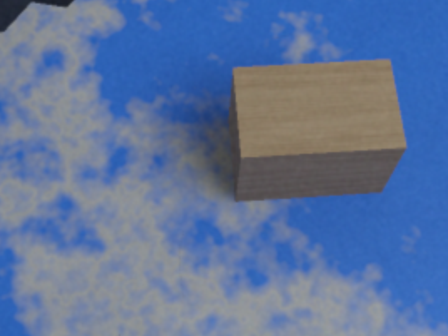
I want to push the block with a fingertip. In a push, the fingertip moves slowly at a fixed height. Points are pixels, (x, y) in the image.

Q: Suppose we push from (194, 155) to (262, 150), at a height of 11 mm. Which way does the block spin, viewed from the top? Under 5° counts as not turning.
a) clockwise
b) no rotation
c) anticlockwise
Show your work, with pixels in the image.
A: In the image, it goes mostly right.
The center of mass is at (310, 132). Projected to the push's height, it's at (305, 148).
The push's line passes through the center of mass.
Pushing right, through the center of mass, slides it with almost no turn.
Answer: b
